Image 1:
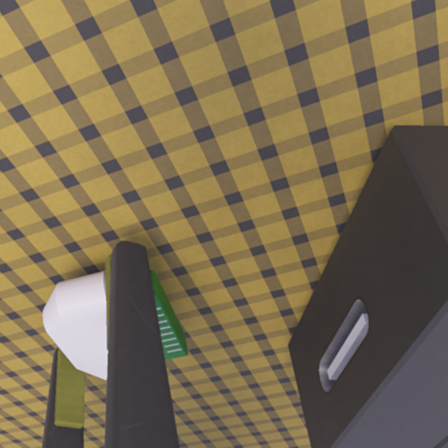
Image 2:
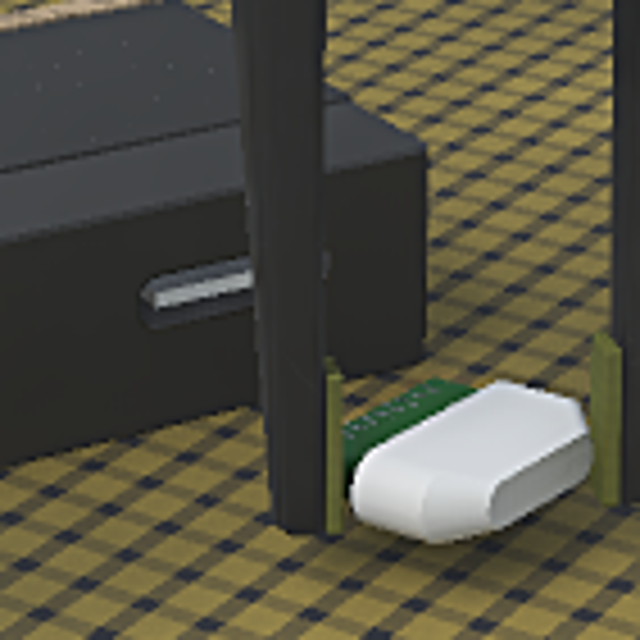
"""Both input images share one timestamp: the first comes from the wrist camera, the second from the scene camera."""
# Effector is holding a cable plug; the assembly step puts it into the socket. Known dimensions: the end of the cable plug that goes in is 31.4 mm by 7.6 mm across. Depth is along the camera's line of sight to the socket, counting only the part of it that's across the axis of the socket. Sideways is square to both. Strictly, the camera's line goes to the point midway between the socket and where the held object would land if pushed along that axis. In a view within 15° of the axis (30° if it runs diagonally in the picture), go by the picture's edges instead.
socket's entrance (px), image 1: (341, 348)
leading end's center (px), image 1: (171, 315)
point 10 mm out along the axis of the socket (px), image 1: (296, 347)
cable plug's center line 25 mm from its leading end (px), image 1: (72, 337)
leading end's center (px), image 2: (375, 432)
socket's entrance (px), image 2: (235, 284)
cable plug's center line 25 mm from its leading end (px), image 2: (525, 476)
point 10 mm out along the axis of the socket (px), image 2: (271, 309)
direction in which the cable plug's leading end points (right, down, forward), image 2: [-0.74, -0.17, 0.65]
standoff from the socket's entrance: 37 mm
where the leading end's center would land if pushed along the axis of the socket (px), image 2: (237, 336)
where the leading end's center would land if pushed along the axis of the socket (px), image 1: (331, 318)
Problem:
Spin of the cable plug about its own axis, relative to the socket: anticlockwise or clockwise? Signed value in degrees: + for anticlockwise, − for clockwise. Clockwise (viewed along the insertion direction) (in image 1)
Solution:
0
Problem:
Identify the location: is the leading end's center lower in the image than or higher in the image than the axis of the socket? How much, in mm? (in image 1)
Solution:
higher, 7 mm
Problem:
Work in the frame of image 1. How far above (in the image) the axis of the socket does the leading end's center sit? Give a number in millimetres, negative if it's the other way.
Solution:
7
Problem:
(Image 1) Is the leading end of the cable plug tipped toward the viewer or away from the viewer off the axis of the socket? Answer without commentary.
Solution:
toward
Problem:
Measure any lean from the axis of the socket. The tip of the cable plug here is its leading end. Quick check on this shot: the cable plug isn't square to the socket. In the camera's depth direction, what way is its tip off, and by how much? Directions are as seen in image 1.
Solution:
Toward the camera, 16°
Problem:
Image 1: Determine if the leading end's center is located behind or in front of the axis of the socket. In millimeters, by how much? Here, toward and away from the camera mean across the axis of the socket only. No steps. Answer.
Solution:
behind, 4 mm
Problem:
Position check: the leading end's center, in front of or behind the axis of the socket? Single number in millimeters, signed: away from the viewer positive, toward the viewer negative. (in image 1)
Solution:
4
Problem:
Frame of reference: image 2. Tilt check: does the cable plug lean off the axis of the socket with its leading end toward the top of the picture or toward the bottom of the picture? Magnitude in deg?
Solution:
down, 15 degrees
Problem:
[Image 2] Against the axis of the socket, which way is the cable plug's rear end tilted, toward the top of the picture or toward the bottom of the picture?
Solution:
up
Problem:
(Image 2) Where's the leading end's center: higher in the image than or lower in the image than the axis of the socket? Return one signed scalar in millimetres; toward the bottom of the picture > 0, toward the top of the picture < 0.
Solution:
6
